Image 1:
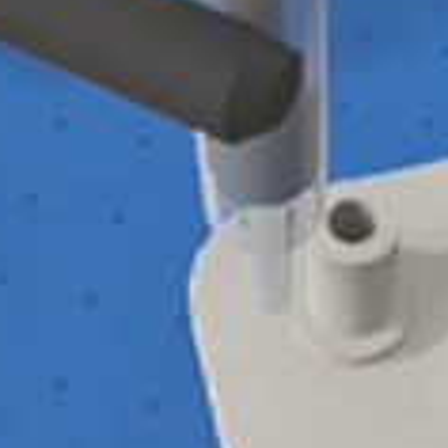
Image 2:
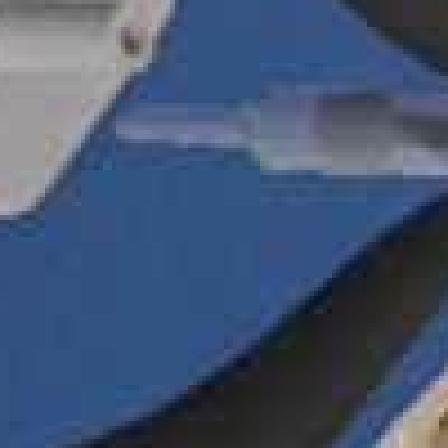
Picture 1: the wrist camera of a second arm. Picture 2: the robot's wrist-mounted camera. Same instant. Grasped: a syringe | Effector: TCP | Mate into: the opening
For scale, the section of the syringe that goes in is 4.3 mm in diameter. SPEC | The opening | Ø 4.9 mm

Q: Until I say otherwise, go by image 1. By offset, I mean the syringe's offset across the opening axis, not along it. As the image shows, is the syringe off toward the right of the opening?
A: No

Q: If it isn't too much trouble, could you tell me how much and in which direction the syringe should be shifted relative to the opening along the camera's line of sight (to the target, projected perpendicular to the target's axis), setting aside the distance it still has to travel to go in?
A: 8.0 mm away from the camera

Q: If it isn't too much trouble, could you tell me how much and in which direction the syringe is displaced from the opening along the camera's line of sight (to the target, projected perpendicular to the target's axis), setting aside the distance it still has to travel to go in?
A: 8.0 mm toward the camera

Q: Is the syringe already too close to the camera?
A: Yes
